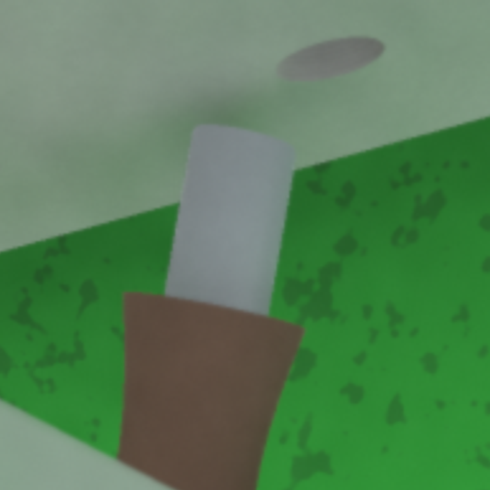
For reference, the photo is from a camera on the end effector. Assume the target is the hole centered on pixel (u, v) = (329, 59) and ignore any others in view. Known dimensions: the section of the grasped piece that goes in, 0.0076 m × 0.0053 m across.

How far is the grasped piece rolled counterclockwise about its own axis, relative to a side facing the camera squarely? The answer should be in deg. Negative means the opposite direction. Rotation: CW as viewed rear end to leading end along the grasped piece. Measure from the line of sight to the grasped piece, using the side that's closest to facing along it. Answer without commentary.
2.1
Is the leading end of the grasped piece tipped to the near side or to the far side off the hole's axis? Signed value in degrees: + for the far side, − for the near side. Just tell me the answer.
-6.5
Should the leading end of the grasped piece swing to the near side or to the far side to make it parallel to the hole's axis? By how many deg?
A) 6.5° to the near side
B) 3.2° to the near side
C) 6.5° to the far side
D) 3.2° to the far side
C
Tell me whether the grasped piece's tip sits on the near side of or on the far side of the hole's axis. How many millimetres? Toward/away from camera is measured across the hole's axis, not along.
Far side, 4 mm
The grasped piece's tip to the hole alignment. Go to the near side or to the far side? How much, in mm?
Near side, 4 mm
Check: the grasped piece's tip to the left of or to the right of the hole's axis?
Left
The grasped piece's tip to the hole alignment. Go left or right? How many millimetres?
Right, 7 mm
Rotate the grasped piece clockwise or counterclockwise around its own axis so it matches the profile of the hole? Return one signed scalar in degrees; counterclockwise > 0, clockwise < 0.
23.5
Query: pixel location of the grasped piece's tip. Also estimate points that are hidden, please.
[245, 138]
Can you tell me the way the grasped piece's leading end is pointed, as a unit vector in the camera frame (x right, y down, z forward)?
[0.18, -0.98, -0.04]
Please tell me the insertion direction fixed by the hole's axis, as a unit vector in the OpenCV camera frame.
[-0.17, -0.98, 0.06]
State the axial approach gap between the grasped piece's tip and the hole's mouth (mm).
3 mm
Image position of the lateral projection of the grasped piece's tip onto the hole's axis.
[337, 101]
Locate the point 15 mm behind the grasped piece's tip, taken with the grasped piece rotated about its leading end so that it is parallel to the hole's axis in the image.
[280, 340]
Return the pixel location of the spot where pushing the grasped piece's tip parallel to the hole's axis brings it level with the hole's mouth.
[238, 98]
